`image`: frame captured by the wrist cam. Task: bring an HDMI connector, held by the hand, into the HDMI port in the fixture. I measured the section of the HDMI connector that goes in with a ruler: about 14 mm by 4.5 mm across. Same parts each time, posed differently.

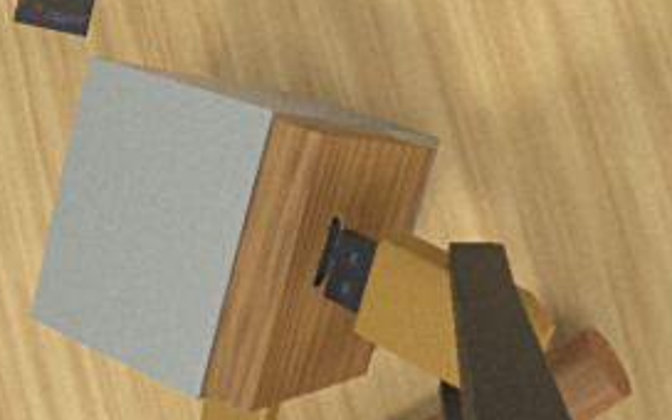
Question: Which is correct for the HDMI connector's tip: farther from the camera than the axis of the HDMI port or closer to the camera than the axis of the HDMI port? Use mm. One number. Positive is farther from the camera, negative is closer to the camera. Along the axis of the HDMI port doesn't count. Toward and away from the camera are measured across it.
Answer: -5.1

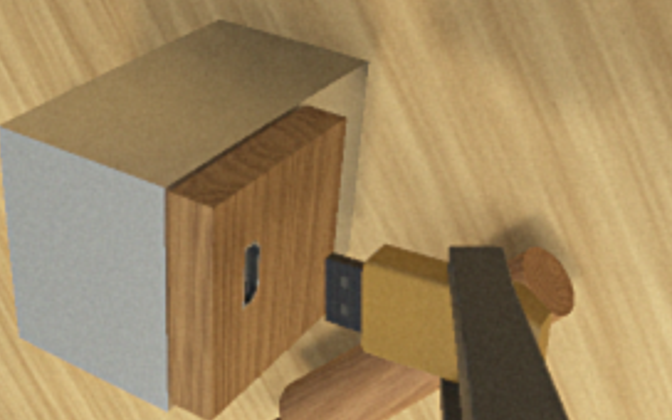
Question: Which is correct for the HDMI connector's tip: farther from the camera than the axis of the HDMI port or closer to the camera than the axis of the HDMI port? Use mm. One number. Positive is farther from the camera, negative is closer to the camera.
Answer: -15.6
